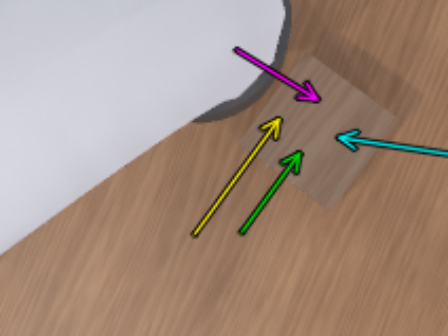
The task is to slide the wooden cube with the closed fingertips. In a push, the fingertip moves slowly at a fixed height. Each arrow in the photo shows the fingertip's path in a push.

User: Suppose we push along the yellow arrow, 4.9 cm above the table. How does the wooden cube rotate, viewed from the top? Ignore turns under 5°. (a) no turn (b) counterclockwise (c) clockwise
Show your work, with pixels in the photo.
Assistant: The push goes from [194, 234] to [278, 119].
In the photo, it goes mostly up.
The center of mass is at [316, 132].
The push's line passes left of the center of mass.
Pushing up, left of the center of mass, turns it clockwise.
Answer: c
